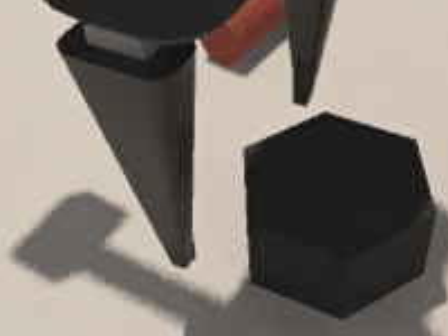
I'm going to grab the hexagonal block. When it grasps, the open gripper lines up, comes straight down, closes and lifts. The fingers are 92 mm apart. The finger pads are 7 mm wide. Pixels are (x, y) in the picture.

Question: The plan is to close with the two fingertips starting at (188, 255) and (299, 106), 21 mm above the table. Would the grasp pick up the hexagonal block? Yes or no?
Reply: No
